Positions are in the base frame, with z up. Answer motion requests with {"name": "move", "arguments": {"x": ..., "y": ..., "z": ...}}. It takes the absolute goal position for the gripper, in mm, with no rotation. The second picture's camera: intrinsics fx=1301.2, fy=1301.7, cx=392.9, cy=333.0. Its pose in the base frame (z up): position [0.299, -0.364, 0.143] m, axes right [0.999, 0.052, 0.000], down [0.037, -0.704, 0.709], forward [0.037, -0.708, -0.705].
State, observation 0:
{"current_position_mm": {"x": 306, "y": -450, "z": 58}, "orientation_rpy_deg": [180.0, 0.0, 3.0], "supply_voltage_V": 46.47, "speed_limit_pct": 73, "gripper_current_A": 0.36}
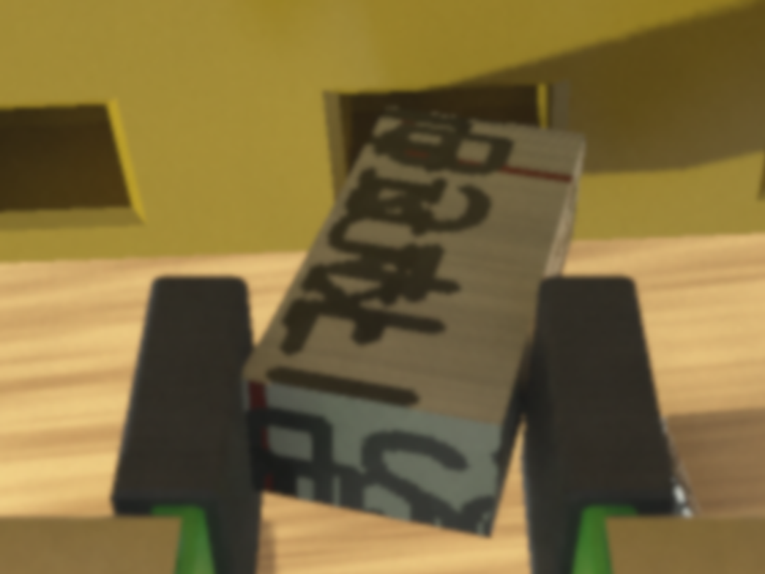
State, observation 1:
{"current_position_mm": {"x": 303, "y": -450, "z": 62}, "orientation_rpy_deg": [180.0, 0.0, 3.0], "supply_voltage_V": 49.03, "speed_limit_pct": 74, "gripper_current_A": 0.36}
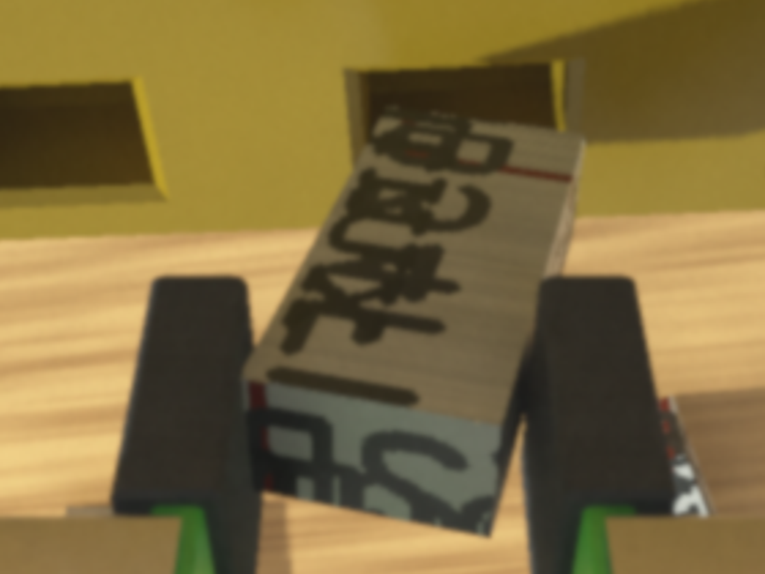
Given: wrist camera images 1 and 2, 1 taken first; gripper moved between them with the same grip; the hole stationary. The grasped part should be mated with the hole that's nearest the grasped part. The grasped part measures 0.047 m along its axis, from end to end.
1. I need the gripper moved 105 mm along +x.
{"name": "move", "arguments": {"x": 408, "y": -450, "z": 62}}
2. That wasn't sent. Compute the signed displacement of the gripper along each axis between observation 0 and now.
{"x": -3, "y": 0, "z": 4}
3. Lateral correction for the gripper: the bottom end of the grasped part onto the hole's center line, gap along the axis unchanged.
{"name": "move", "arguments": {"x": 302, "y": -451, "z": 62}}
